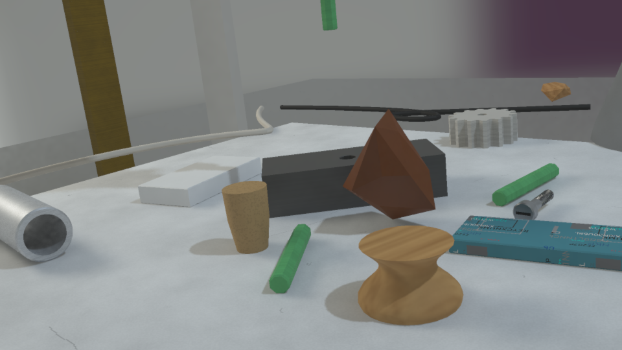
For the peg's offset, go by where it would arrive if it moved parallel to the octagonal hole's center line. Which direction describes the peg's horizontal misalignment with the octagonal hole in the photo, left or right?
Left

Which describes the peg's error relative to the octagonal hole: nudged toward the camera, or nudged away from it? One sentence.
It's nudged away from the camera.

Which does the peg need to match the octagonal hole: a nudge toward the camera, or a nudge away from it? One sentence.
It needs a nudge toward the camera.

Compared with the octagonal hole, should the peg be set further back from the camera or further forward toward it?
Further forward
